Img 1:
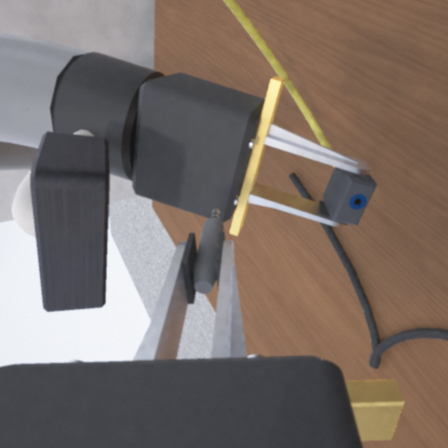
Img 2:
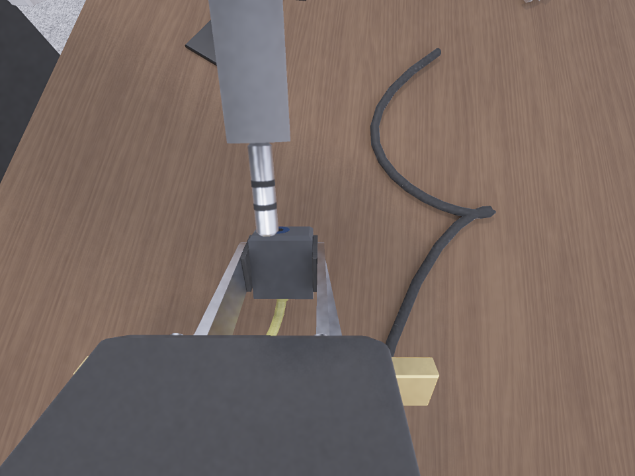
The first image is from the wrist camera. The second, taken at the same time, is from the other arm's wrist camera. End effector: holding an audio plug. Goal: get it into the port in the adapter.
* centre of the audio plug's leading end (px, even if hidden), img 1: [216, 211]
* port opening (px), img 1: [357, 201]
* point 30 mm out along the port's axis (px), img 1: [375, 231]
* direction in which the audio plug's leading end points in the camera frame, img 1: [-0.02, -0.51, 0.86]
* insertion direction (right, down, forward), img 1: [-0.02, -0.53, 0.85]
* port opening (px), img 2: [278, 229]
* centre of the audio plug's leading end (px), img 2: [267, 233]
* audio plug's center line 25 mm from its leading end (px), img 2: [251, 52]
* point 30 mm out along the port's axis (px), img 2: [275, 161]
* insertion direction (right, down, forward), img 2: [0.00, 0.94, 0.34]
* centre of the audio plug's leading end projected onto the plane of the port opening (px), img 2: [276, 358]
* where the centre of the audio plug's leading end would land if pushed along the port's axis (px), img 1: [220, 187]
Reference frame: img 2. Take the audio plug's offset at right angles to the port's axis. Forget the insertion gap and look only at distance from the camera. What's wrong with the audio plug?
Too close to the camera.
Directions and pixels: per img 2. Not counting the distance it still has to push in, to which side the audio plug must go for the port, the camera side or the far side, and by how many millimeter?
To the far side, 75.8 mm.
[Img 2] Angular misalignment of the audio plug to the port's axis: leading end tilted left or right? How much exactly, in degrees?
right, 1°
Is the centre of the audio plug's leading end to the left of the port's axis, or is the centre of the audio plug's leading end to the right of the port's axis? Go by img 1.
left
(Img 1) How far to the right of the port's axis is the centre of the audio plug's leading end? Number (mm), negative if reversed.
-70.7
